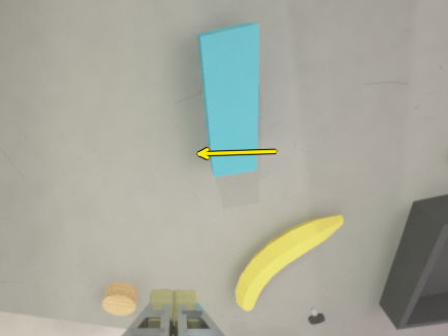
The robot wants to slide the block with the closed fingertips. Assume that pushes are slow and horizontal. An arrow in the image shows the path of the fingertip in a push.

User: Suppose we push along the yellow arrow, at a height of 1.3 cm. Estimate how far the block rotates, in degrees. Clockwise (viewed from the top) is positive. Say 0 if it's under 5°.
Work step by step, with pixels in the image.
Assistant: The push goes from [275, 151] to [199, 153].
In the image, it goes mostly left.
The center of mass is at [228, 106].
The push's line passes below the center of mass.
Pushing left, below the center of mass, turns it clockwise.
Answer: 56
